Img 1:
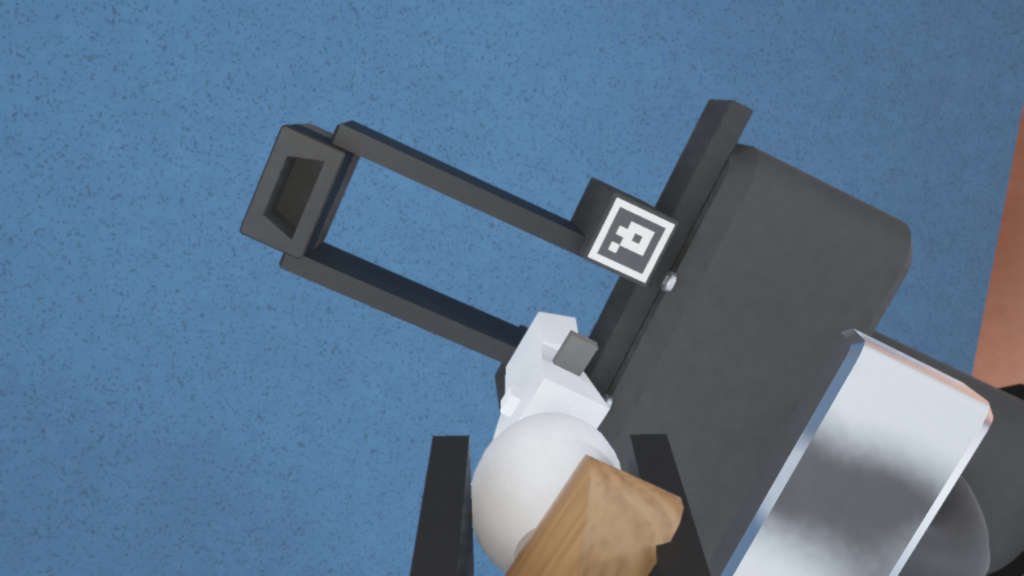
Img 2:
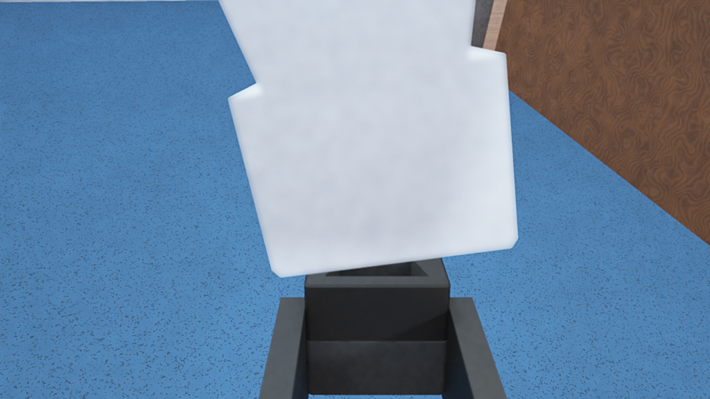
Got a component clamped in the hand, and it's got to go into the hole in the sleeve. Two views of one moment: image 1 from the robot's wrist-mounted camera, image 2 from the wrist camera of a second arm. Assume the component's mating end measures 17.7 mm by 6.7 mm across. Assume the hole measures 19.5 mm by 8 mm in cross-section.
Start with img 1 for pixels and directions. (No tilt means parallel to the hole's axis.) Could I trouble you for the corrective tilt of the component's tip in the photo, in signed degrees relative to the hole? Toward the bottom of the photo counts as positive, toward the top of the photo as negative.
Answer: +10°
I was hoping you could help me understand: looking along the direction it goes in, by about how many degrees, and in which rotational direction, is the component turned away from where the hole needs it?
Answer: 3° clockwise
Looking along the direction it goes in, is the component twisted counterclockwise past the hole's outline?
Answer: No.
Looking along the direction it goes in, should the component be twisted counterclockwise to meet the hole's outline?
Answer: Yes.
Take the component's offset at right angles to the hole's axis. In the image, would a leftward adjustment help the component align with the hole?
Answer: Yes
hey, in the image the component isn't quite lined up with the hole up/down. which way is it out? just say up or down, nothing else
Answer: down
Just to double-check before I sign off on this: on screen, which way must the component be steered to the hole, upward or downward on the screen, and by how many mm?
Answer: Upward, 26.6 mm
